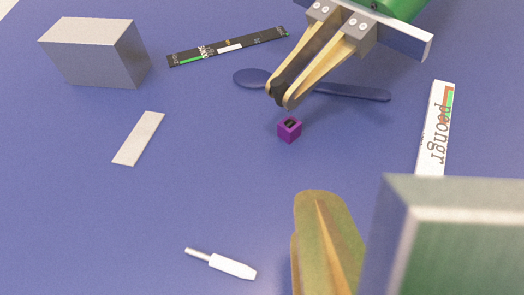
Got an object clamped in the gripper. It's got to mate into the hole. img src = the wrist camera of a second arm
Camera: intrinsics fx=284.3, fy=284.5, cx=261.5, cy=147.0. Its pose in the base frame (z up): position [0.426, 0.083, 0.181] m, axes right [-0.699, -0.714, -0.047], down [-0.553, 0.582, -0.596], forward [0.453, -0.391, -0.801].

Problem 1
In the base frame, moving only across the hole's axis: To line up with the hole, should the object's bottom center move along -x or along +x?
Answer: -x
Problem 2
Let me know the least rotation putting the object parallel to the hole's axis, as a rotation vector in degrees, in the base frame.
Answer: [9, -13, 0]
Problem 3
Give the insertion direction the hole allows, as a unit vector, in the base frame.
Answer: [0.00, 0.00, -1.00]
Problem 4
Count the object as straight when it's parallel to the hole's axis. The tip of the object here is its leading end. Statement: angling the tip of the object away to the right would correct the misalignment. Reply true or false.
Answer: false
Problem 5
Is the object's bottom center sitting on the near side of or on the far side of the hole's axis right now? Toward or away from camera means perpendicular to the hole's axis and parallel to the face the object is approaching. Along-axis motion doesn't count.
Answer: Far side
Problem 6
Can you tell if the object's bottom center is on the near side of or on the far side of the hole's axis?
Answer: Far side
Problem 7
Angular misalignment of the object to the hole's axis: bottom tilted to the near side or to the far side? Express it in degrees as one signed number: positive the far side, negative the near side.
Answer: -2
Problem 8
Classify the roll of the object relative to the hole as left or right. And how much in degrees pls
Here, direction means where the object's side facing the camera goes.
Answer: Can't tell exactly from this view: probably between 16° left and 15° right. A closer look or another angle would help.
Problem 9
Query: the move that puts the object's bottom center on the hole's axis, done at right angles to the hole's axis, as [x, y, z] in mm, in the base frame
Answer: [-3.2, 1.8, 0.0]
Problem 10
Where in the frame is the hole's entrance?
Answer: x=289, y=123
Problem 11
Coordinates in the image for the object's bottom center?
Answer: x=288, y=113
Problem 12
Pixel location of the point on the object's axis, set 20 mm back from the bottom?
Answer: x=281, y=93
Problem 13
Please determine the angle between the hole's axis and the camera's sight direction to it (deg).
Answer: 42
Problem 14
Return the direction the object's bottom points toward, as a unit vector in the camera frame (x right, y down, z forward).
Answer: [0.32, 0.61, 0.73]
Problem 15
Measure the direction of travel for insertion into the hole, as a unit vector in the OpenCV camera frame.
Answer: [0.05, 0.60, 0.80]
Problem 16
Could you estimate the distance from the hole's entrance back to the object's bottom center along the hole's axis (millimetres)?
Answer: 7.7
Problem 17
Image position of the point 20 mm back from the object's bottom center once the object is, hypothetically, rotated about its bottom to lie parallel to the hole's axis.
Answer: x=289, y=93
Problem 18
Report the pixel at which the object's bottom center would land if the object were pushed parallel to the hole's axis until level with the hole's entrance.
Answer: x=288, y=119
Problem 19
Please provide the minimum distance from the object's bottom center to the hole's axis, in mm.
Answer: 3.7
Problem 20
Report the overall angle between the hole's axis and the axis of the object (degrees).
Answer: 16
